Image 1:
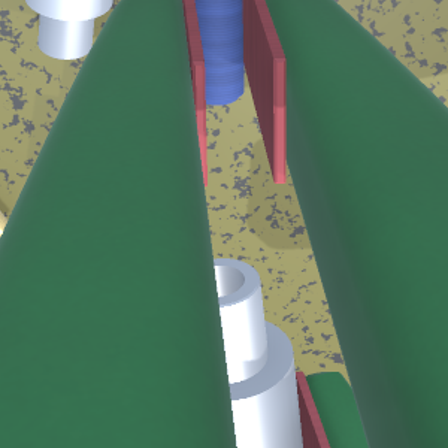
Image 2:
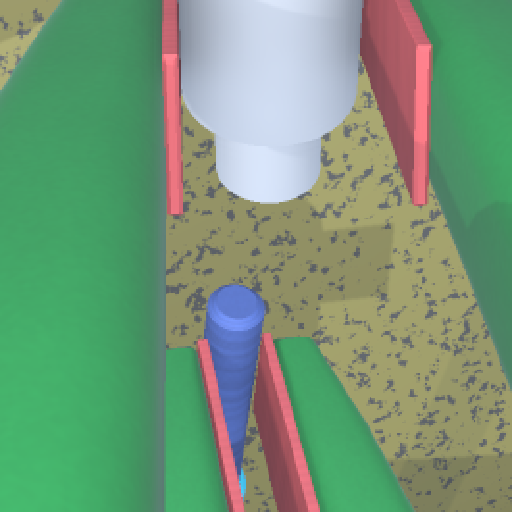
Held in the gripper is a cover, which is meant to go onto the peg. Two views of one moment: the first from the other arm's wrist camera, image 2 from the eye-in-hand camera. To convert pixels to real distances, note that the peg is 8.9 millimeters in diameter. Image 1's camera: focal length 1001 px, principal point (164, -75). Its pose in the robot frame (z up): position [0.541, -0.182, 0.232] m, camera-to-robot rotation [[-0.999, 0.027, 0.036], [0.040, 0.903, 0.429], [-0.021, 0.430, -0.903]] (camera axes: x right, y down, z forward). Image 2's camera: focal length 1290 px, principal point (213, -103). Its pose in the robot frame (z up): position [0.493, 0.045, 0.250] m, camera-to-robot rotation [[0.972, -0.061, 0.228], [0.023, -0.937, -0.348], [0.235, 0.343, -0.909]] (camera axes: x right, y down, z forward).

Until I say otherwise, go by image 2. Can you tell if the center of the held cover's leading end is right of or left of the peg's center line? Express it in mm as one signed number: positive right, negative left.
1.9

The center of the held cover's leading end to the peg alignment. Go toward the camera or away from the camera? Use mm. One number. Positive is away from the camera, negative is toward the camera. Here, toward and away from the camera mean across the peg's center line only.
2.7

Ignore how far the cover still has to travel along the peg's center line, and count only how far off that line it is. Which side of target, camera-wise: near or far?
Near.

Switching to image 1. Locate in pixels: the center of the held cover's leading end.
(218, 281)

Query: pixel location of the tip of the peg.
(218, 98)

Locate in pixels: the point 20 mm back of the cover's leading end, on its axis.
(230, 380)

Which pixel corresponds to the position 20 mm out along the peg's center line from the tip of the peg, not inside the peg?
(220, 206)

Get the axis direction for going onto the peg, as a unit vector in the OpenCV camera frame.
[-0.03, -0.98, -0.21]

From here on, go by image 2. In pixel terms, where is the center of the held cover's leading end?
(267, 165)

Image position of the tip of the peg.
(236, 301)

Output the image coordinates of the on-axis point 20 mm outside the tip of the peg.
(248, 210)

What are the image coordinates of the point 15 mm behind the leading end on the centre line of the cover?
(268, 83)

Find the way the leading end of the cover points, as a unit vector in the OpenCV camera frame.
[0.01, 0.84, 0.55]

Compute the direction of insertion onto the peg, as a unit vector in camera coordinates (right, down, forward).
[-0.08, 0.83, 0.55]

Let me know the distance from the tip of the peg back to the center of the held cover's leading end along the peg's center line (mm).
32.2

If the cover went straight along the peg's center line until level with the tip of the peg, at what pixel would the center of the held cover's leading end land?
(246, 317)

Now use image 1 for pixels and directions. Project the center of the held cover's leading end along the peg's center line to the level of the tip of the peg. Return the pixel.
(213, 105)
